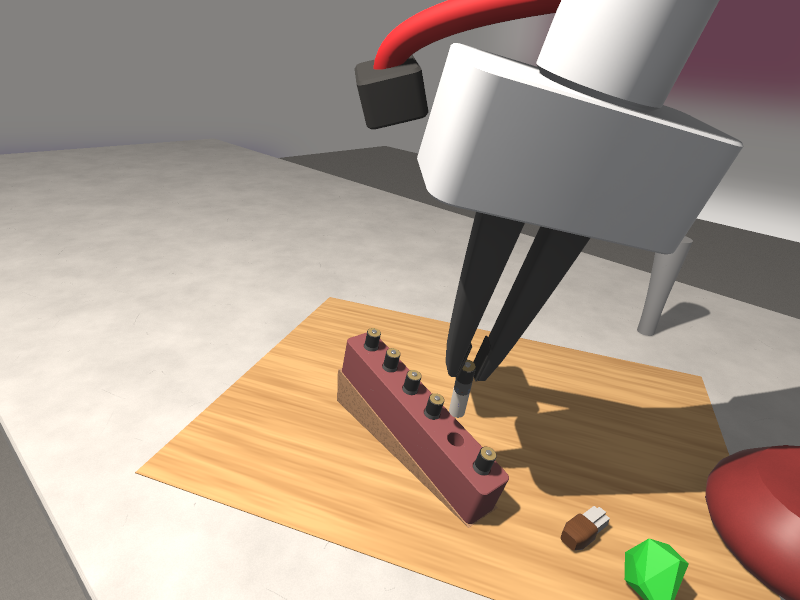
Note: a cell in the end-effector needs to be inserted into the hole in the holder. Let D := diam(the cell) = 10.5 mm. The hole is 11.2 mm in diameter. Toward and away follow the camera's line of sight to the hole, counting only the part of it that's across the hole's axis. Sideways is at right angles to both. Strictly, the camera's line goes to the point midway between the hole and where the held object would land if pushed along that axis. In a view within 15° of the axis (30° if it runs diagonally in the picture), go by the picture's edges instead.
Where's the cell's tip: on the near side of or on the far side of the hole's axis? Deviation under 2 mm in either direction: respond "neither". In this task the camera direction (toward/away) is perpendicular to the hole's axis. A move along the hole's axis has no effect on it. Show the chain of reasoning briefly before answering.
Tip at [456, 411], hole at [455, 438]
Gap along the axis ≈ 11.3 mm
Pushed straight in, it lands at [452, 422]
Its miss has a component of 13.4 px to the far side
Scale that way ≈ 1.13 px/mm
Offset = 13.4 / 1.13 = 11.9 mm
Answer: far side

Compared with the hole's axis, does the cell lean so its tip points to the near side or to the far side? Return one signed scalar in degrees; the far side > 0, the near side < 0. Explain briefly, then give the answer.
If it were straight, the cell would be seen about 45° from end-on
It's seen about 40° from end-on
Its rear end leans 45 - 40 = 5° to the near side, so its tip points to the far side
Answer: 5

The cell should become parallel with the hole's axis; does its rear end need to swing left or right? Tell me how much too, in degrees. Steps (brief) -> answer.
Tip at [456, 411]
30 mm back along its center line: [463, 381]
If it were straight, that would be at [469, 379]
The difference has a component of 4.4 px left
At about 1.64 px/mm, that's 4.4 / 1.64 = 2.7 mm
Its rear end leans asin(2.7 / 30) = 5° that way, so its tip points right
Answer: 5° right

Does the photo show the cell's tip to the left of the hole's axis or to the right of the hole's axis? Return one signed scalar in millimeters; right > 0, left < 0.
-5.8

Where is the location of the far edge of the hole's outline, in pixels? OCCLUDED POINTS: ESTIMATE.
[458, 432]

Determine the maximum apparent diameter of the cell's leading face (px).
16

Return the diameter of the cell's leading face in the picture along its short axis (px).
12

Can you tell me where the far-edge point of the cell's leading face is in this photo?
[459, 406]

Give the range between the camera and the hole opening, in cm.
34.3 cm

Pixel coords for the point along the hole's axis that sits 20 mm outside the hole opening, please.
[464, 418]
